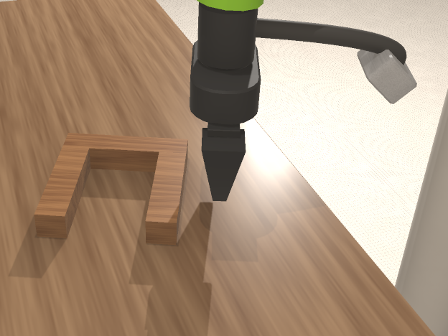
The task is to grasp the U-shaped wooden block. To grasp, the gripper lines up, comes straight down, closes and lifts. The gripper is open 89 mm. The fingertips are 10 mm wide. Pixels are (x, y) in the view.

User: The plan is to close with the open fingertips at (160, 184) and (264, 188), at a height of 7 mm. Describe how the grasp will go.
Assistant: A finger hits the U-shaped wooden block on the way in.
